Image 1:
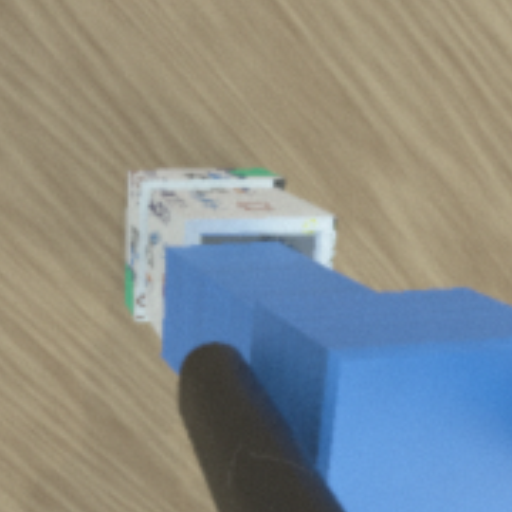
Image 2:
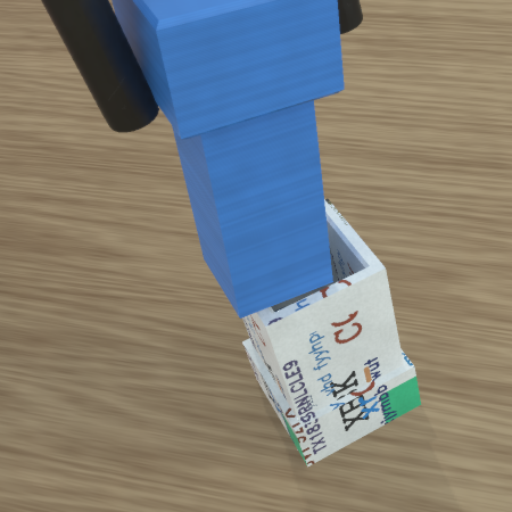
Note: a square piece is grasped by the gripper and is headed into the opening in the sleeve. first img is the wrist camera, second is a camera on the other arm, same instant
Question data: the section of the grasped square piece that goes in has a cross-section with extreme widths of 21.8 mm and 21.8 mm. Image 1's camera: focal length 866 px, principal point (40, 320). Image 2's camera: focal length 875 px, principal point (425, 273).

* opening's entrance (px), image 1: (256, 293)
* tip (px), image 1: (218, 299)
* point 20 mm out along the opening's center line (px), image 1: (292, 325)
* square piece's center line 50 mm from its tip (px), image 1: (353, 401)
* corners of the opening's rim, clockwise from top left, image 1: (202, 237), (318, 235), (307, 346), (195, 349)
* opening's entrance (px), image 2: (298, 258)
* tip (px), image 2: (267, 270)
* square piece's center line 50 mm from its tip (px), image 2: (232, 70)
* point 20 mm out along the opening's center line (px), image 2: (279, 191)
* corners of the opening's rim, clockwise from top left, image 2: (235, 250), (321, 211), (364, 265), (273, 309)
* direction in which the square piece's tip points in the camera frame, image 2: [0.01, 0.73, 0.68]
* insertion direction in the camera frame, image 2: [0.10, 0.69, 0.72]
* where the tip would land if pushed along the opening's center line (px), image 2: (268, 274)
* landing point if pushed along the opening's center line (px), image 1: (216, 297)

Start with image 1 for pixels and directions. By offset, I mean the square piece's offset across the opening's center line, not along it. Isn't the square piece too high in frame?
No

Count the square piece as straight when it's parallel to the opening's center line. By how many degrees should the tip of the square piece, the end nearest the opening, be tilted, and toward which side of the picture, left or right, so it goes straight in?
6° to the right

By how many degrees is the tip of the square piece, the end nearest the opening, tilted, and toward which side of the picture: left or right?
6° to the left

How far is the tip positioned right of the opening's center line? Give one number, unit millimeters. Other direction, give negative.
-7.8
